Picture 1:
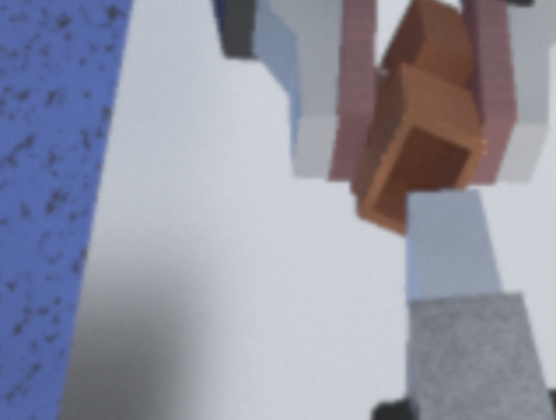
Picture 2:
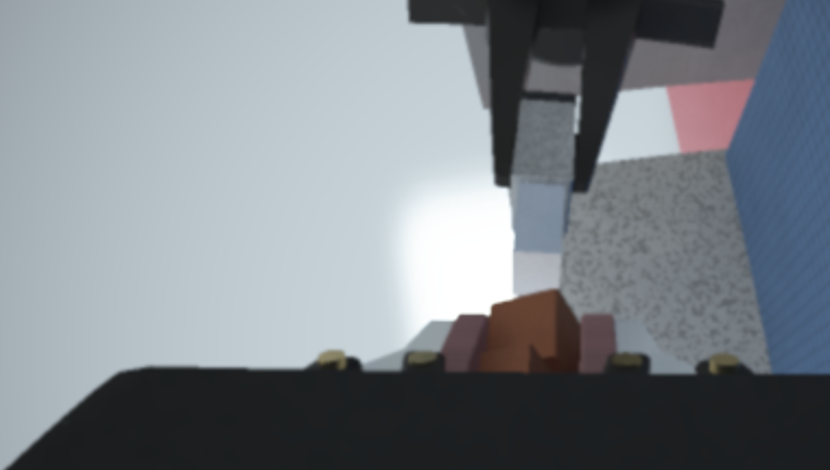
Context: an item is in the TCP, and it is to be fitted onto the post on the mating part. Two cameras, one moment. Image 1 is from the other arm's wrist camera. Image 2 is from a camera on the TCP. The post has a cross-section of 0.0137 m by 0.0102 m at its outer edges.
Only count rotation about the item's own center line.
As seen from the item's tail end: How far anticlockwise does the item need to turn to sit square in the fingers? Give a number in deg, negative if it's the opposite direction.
-21
